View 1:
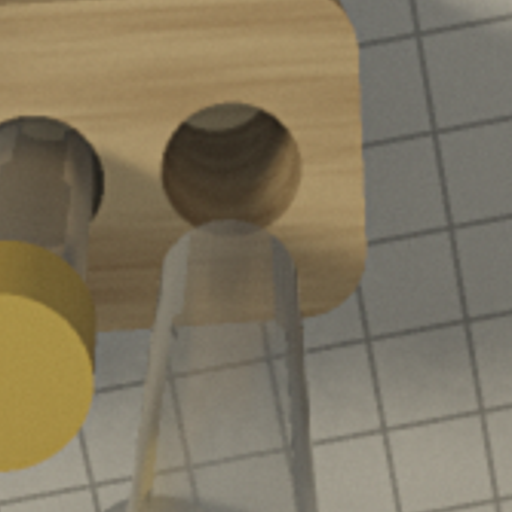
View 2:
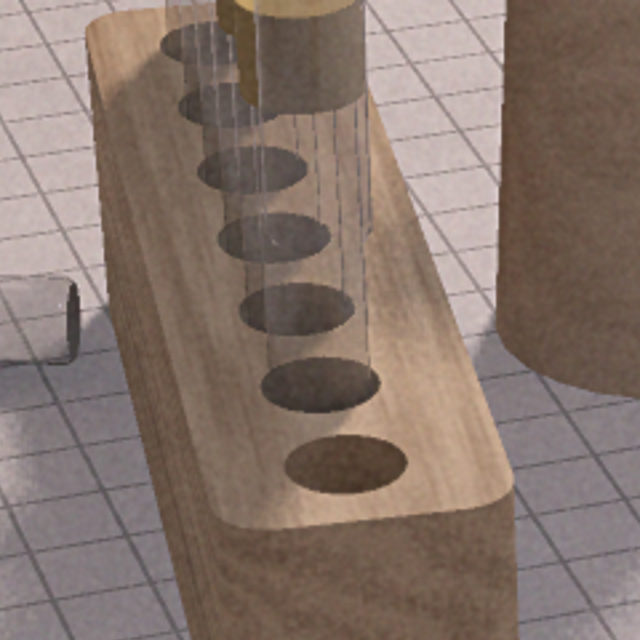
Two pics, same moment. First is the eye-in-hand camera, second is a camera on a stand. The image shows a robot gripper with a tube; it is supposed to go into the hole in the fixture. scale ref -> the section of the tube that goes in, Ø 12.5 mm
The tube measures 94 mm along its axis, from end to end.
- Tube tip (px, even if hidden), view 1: (229, 282)
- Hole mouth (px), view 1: (231, 170)
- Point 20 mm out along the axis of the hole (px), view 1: (241, 231)
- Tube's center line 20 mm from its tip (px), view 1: (226, 366)
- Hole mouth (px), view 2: (345, 464)
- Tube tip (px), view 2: (319, 235)
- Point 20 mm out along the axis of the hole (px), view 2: (337, 316)
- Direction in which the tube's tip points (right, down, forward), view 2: [-0.03, 0.85, 0.52]
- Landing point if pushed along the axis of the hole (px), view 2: (332, 458)
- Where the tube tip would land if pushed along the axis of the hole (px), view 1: (216, 183)

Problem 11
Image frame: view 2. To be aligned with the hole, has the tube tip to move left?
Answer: No

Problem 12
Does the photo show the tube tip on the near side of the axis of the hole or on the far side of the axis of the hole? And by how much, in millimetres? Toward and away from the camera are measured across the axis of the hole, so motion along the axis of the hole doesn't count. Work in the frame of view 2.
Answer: 1.5 mm to the far side

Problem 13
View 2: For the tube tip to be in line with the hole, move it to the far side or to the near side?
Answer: Near side

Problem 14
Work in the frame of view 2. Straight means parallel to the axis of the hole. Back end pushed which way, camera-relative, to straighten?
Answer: Toward the camera.

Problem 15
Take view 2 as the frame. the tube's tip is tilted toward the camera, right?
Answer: yes
